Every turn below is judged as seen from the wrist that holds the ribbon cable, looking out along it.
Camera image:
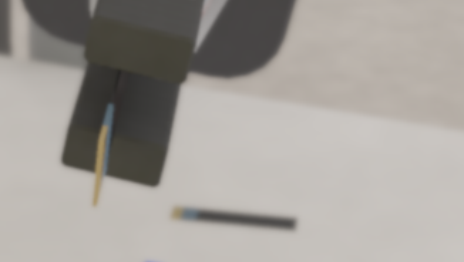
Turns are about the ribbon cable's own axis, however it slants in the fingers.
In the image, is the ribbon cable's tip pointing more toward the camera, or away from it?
toward

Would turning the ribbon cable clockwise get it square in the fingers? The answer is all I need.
no
